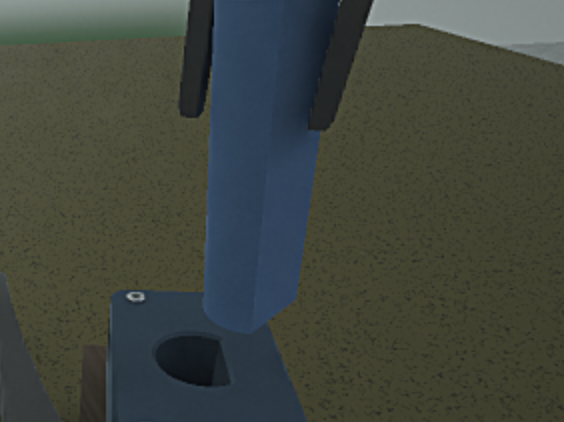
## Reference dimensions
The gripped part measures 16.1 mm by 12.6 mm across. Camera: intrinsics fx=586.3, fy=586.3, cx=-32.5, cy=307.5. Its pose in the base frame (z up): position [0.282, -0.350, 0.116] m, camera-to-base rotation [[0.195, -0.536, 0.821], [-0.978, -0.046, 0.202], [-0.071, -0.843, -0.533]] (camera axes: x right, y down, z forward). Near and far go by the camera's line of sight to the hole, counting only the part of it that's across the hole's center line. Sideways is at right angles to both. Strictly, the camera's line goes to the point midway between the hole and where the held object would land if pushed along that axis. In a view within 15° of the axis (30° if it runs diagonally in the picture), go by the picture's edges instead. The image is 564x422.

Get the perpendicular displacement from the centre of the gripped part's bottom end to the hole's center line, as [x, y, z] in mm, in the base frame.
[0.1, 7.2, 0.0]
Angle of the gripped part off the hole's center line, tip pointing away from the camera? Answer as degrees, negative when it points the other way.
+5
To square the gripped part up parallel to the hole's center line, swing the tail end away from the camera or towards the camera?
away
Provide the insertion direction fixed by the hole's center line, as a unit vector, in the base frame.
[0.00, 0.00, -1.00]
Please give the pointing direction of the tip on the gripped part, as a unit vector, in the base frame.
[0.07, -0.11, -0.99]
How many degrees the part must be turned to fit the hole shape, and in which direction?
44° counterclockwise
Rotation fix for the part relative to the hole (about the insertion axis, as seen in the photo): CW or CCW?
CCW
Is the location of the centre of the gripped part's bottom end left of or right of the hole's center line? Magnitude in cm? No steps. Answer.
0.70 cm right
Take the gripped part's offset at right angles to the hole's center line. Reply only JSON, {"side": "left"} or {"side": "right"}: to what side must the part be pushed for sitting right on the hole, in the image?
{"side": "left"}
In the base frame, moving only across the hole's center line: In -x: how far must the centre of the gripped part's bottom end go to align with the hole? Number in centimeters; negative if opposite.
-0.01
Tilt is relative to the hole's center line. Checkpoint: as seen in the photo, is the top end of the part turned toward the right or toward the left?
left
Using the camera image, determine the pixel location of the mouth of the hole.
[199, 357]
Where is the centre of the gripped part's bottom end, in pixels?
[250, 306]
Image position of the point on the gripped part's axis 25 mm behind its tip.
[262, 179]
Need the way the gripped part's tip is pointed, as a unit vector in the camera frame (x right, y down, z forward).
[0.20, 0.80, 0.56]
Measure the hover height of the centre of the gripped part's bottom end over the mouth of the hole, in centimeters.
1.22
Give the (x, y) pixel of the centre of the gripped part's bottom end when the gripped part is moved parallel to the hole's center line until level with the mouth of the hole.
[238, 359]
